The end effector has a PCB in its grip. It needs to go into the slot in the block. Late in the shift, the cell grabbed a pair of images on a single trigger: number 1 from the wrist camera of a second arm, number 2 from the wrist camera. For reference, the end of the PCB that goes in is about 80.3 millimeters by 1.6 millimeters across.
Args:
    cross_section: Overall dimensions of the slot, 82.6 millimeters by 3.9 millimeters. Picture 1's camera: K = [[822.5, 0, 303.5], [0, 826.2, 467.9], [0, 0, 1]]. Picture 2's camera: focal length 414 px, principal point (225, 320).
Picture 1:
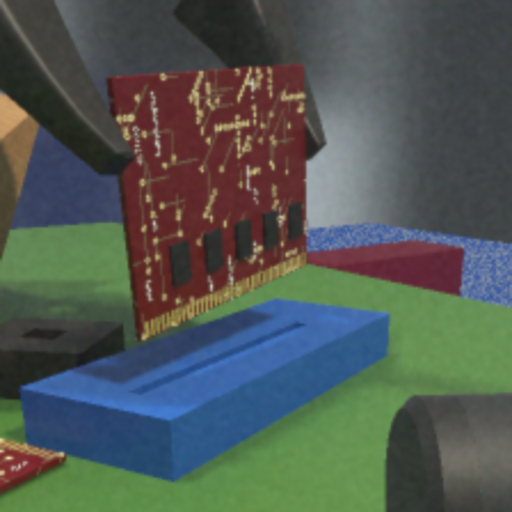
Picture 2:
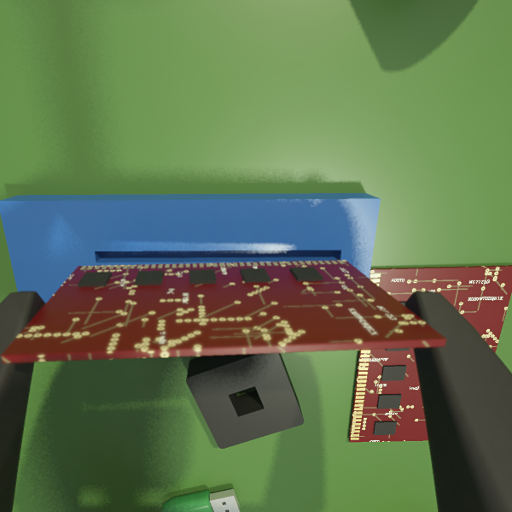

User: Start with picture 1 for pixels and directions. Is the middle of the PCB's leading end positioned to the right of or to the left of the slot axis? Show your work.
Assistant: Leading end at (234, 297), slot at (229, 353)
Gap along the axis ≈ 15.4 mm
Pushed straight in, it lands at (235, 353)
Its miss has a component of 5.4 px to the right
Scale that way ≈ 3.64 px/mm
Offset = 5.4 / 3.64 = 1.5 mm
Answer: Right
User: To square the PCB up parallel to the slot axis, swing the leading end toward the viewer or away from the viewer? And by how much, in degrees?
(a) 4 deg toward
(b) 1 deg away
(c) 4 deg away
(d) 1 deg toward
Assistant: a
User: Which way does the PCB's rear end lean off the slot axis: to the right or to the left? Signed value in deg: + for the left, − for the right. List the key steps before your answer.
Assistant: Leading end at (234, 297)
50 mm back along its center line: (221, 92)
If it were straight, that would be at (230, 92)
The difference has a component of 8.6 px to the left
At about 4.14 px/mm, that's 8.6 / 4.14 = 2.1 mm
Its rear end leans asin(2.1 / 50) = 2° that way, so its leading end points to the right
Answer: 2
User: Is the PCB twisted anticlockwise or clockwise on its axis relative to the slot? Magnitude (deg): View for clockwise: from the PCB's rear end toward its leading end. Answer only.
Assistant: 0 deg
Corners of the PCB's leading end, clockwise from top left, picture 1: (141, 338), (300, 265), (304, 266), (147, 339)
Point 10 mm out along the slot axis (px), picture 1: (229, 317)
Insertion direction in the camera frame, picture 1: [-0.02, 0.92, 0.39]
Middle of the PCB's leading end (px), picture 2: (215, 265)
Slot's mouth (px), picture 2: (218, 256)
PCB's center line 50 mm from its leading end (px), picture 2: (230, 339)
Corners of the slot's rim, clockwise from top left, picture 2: (94, 251), (341, 249), (340, 261), (96, 262)
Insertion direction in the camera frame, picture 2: [0.00, -0.41, 0.91]
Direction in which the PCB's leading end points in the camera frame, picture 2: [-0.08, -0.40, 0.91]
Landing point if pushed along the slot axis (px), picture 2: (216, 252)
